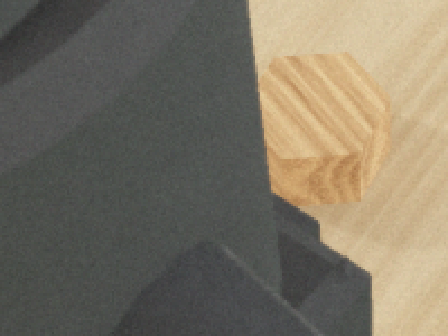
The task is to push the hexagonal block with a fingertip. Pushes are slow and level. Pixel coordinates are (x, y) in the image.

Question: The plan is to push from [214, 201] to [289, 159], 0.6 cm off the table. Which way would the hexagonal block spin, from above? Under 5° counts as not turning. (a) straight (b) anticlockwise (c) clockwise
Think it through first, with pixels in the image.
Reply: In the image, it goes mostly right.
The center of mass is at [317, 129]. Projected to the push's height, it's at [318, 143].
The push's line passes through the center of mass.
Pushing right, through the center of mass, slides it with almost no turn.
Answer: a
